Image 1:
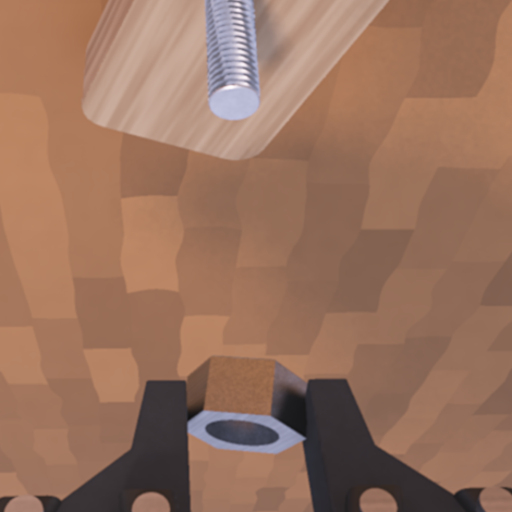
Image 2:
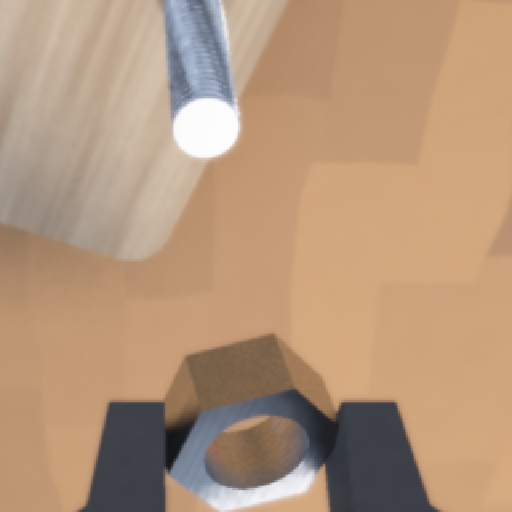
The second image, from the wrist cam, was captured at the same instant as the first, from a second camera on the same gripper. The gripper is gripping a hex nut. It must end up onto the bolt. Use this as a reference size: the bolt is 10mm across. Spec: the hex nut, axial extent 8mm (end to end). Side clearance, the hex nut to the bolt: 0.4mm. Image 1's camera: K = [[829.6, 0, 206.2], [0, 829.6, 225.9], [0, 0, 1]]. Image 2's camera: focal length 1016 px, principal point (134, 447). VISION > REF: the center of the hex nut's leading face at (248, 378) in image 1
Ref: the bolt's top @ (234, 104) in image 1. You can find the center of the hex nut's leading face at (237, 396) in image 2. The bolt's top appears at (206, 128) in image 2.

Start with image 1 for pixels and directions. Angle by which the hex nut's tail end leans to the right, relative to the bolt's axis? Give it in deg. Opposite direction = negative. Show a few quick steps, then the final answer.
Leading end at (248, 378)
10 mm back along its center line: (240, 443)
If it were straight, that would be at (251, 444)
The difference has a component of 10.5 px to the left
At about 6.94 px/mm, that's 10.5 / 6.94 = 1.5 mm
Its tail end leans asin(1.5 / 10) = 9° that way, so its leading end points to the right
=> -9
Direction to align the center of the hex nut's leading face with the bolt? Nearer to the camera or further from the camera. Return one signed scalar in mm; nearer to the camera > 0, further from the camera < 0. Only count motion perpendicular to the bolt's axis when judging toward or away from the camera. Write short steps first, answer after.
Image 1: leading end at (248, 378), bolt at (234, 104)
Image 2: leading end at (237, 396), bolt at (206, 128)
Let g be the gap along the axis, d the offset away from image 1's camera, and s the offset to the right in image 1
s ≈ -0.1 mm
In image 1 it looks 41.0 mm out along the axis: 0.76 g + 0.65 d = 41.0
In image 2 it looks 27.6 mm out along the axis: 0.5 g - 0.86 d - 0.03 s = 27.6
Solving: g = 54.4 mm, d = -0.5 mm
=> -0.5
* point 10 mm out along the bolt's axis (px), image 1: (236, 147)
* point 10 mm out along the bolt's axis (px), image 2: (210, 167)
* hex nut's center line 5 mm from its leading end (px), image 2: (248, 429)
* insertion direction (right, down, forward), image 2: [-0.01, -0.74, 0.68]
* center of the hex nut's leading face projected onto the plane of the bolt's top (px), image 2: (207, 130)
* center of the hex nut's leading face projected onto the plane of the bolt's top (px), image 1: (233, 103)
